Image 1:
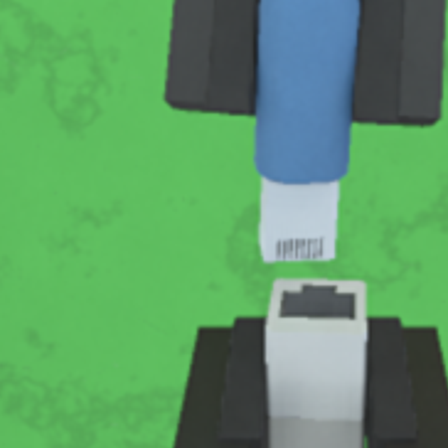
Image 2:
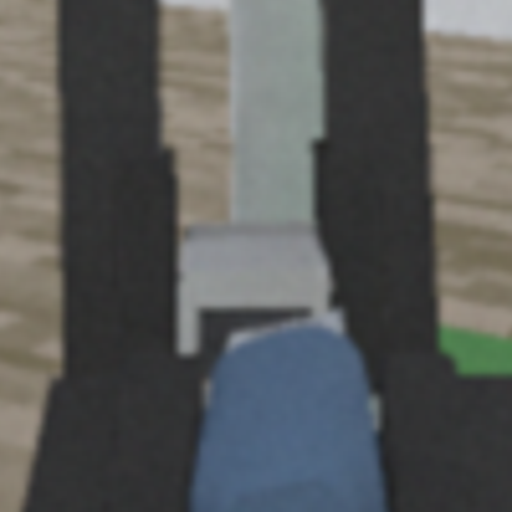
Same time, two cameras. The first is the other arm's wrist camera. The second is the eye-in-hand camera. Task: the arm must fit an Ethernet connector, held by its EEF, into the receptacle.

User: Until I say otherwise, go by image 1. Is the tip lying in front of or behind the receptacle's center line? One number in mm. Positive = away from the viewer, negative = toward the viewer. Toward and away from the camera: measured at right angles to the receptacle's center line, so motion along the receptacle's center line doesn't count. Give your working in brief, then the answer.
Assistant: Image 1: tip at (296, 250), receptacle at (317, 304)
Image 2: tip at (291, 354), receptacle at (254, 343)
Let g be the gap along the axis, d the offset away from image 1's camera, and s the offset to the right in image 1
s ≈ -3.7 mm
In image 1 it looks 8.4 mm out along the axis: 0.84 g + 0.54 d + 0.01 s = 8.4
In image 2 it looks 1.5 mm out along the axis: 0.28 g + 0.96 d - 0.04 s = 1.5
Solving: g = 11.2 mm, d = -1.9 mm
So: -1.9

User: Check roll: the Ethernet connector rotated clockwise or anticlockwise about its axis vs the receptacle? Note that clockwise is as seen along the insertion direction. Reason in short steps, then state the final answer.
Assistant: Across its tip, its midline runs from (261, 252) to (330, 249)
Matched to the receptacle, that would run from (261, 248) to (330, 253)
So it's rolled about 13° anticlockwise
So: anticlockwise

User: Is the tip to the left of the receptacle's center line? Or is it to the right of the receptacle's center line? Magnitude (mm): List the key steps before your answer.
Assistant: Tip at (296, 250), receptacle at (317, 304)
Gap along the axis ≈ 11.3 mm
Pushed straight in, it lands at (296, 311)
Its miss has a component of 21.6 px to the left
Scale that way ≈ 5.84 px/mm
Offset = 21.6 / 5.84 = 3.7 mm
So: 3.7 mm left

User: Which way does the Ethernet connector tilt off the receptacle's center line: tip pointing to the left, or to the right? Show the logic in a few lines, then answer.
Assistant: Tip at (296, 250)
30 mm back along its center line: (305, 79)
If it were straight, that would be at (295, 79)
The difference has a component of 9.5 px to the right
At about 6.28 px/mm, that's 9.5 / 6.28 = 1.5 mm
Its rear end leans asin(1.5 / 30) = 3° that way, so its tip points to the left
So: left

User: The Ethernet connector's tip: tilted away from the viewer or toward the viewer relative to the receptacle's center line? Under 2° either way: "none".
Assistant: none
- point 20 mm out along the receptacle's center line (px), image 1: (318, 197)
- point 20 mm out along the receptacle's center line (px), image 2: (259, 403)
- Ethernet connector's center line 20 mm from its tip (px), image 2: (290, 420)
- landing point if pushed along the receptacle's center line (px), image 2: (286, 323)
